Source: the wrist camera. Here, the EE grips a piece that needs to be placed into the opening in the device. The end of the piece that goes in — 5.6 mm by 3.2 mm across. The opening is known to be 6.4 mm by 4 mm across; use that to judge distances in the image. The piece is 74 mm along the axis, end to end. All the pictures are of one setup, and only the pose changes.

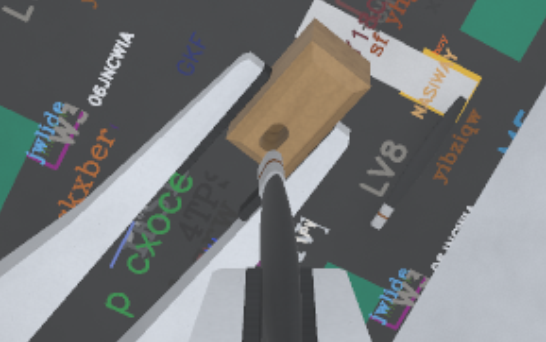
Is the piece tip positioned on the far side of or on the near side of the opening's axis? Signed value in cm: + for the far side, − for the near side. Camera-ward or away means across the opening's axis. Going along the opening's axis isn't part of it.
-0.01
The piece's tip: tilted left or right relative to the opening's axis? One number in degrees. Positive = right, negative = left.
-5
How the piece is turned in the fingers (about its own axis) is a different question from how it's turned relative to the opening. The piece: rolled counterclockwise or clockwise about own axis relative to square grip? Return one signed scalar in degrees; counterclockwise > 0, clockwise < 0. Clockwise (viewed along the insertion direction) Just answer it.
-28
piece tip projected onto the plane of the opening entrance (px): [274, 137]

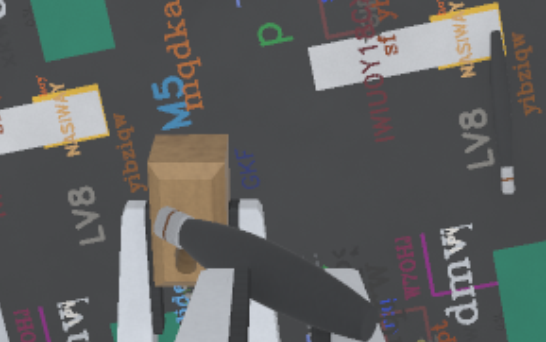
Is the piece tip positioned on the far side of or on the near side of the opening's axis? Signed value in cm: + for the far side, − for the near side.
-1.06
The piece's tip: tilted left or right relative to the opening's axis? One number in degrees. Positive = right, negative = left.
-20
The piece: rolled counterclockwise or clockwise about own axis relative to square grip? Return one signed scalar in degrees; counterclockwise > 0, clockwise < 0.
-19
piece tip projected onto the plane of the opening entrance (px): [166, 204]

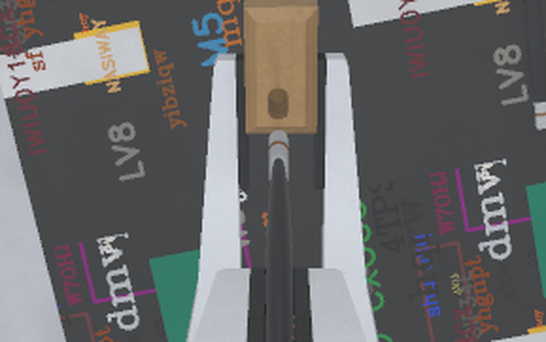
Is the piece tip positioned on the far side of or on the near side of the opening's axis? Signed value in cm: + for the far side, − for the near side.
0.00
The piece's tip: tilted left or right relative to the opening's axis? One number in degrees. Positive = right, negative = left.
0
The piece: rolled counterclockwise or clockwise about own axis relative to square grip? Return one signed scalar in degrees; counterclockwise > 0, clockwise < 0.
0
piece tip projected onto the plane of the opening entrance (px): [278, 104]

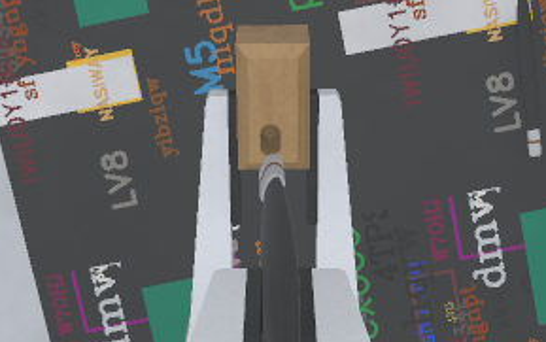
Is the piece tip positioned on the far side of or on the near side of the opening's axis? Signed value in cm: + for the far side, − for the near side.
-0.13
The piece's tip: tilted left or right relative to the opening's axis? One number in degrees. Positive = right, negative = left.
-1
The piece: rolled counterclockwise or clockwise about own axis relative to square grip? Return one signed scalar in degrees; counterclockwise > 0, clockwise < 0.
-25
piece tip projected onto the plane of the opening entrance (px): [270, 134]

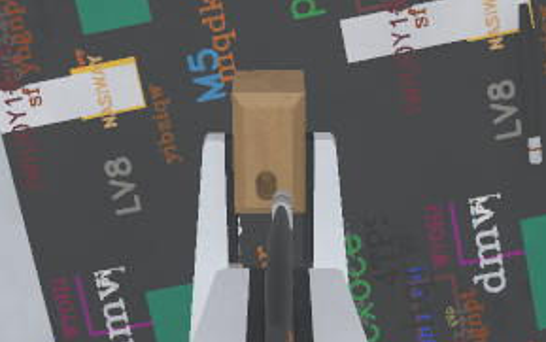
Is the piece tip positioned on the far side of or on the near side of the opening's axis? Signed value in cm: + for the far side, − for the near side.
-0.44
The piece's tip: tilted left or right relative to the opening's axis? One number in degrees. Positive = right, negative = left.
+1
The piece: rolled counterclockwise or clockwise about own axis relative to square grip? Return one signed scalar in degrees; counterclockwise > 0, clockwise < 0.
+7
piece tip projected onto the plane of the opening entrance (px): [282, 166]

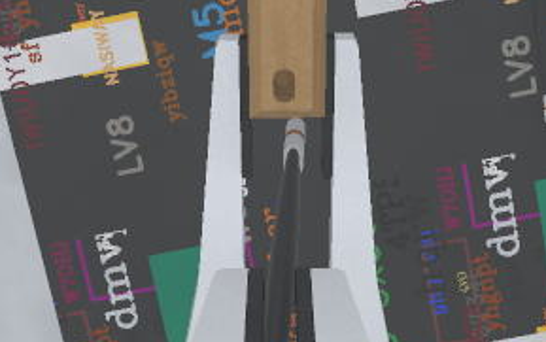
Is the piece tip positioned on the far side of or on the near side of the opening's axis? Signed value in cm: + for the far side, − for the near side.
+0.47
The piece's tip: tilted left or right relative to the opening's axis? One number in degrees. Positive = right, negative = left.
+3
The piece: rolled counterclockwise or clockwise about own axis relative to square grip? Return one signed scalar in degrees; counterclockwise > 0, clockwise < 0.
0
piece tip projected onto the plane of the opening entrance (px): [295, 109]

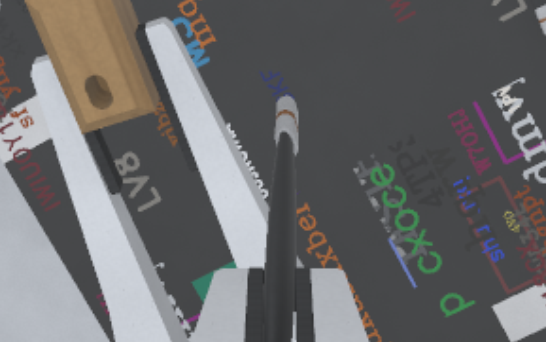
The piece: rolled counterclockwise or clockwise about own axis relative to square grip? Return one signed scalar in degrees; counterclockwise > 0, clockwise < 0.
+14
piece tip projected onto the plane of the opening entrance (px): [288, 104]

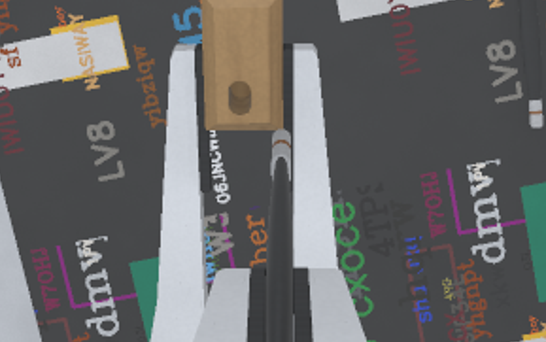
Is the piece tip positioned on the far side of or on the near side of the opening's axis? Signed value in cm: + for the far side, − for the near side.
+0.65
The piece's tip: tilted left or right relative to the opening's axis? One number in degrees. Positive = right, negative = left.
+1
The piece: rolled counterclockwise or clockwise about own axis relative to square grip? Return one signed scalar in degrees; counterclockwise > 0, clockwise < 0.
0
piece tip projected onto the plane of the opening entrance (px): [281, 133]
